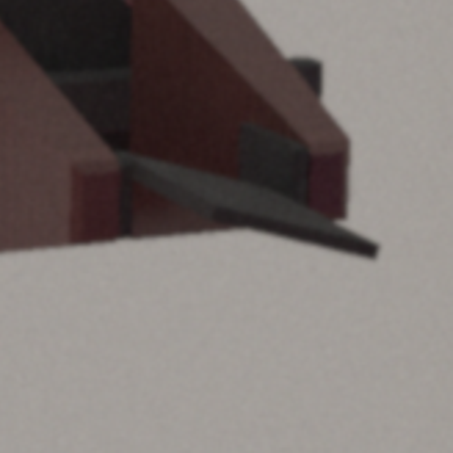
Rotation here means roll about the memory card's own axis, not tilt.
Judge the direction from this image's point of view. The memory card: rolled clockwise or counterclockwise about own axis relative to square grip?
Clockwise
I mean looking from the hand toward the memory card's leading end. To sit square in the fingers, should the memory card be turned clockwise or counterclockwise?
Clockwise
